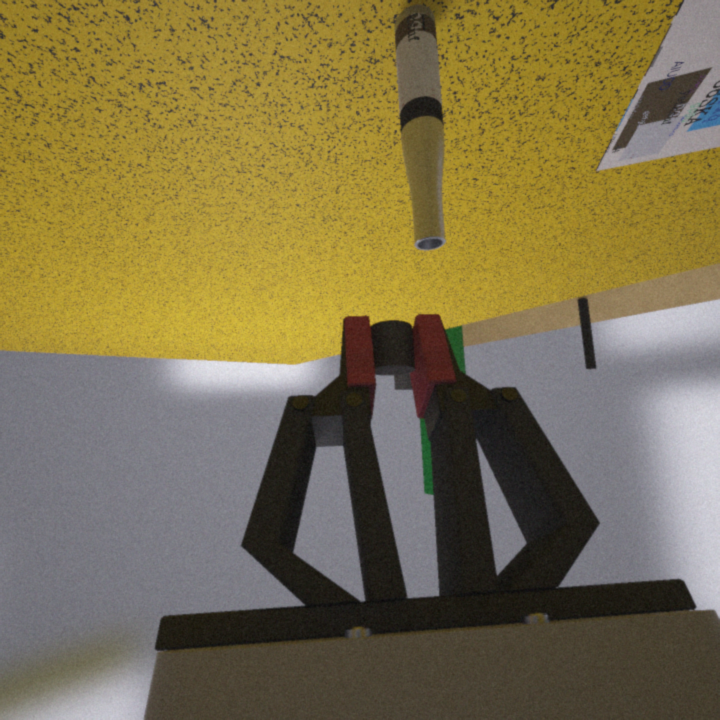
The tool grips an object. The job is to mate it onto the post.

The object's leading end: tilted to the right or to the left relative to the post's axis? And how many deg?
0°
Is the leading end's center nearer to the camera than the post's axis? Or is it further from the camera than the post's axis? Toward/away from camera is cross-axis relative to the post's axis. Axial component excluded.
Nearer
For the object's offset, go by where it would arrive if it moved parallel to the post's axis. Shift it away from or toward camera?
Away
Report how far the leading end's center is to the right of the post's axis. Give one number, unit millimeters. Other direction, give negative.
-16.4
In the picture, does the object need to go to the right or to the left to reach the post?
It needs to go to the right.
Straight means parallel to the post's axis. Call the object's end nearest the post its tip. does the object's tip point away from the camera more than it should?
yes
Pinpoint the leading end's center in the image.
[390, 327]
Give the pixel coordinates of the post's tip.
[430, 244]
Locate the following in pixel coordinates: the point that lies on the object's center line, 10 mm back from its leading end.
[391, 354]
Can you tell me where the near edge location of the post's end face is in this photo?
[430, 237]
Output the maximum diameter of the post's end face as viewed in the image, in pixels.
31
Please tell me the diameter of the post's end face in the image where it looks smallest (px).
13
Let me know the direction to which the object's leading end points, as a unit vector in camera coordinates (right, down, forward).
[-0.03, -0.97, 0.26]
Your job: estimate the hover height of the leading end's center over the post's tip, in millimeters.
32.5
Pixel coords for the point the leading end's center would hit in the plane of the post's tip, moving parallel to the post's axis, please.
[385, 242]
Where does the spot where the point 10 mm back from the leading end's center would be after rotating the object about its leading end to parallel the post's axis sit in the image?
[391, 354]
